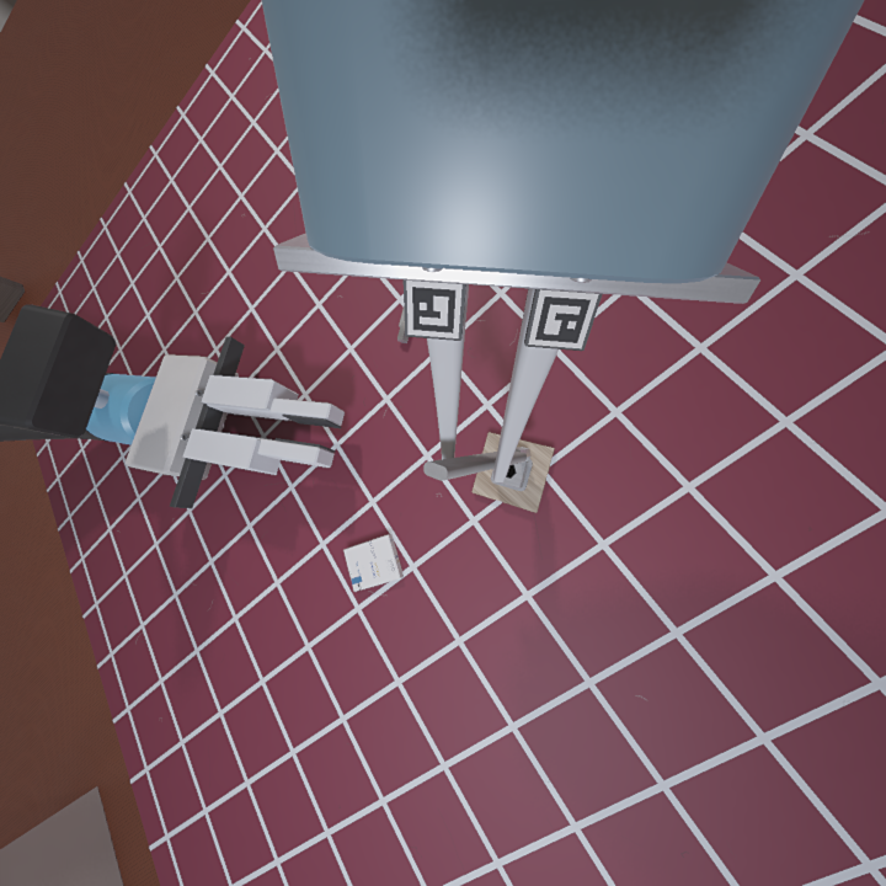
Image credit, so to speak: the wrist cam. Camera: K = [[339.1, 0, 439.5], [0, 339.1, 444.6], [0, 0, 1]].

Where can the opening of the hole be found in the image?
(508, 470)
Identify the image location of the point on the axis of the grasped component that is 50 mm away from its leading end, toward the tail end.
(479, 462)
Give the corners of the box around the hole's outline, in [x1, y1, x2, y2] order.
[500, 463, 515, 478]
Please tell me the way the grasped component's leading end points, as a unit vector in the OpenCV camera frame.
[0.59, -0.05, 0.81]
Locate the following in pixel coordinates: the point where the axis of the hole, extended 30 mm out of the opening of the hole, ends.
(498, 469)
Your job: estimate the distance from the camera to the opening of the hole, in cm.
19.9 cm
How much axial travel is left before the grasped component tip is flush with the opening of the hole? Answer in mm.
Hard to tell from nearly end-on: about 0 to 14 mm. A look from the side would settle it.
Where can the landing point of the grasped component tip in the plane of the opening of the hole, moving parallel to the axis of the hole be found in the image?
(525, 454)
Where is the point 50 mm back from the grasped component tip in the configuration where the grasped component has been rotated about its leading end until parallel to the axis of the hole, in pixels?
(511, 445)
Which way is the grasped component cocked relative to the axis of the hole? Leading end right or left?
right
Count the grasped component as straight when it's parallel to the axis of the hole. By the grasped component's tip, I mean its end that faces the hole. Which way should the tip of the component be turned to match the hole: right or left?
Left
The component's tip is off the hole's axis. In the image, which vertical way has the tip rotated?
Up
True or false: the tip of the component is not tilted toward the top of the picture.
False
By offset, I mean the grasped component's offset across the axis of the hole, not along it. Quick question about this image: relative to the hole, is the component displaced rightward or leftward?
It's displaced rightward.
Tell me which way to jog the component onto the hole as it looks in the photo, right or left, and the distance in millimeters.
Left, 10.0 millimeters
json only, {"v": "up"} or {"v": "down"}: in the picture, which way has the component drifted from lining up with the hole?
{"v": "up"}
